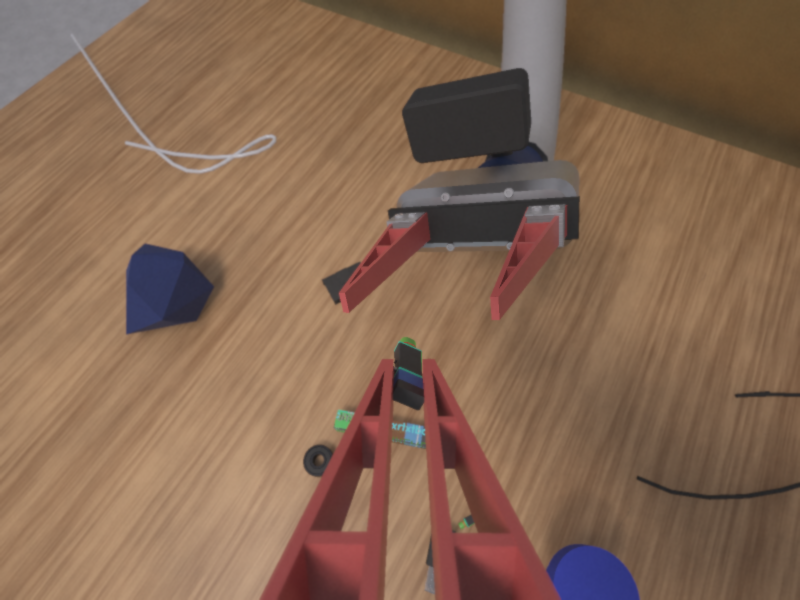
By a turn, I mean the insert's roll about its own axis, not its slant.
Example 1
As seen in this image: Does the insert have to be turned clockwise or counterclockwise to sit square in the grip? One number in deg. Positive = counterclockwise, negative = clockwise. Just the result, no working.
26

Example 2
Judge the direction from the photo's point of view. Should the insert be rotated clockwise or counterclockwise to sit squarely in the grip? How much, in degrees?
Counterclockwise, 26°

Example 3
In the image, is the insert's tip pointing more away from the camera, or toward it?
Away
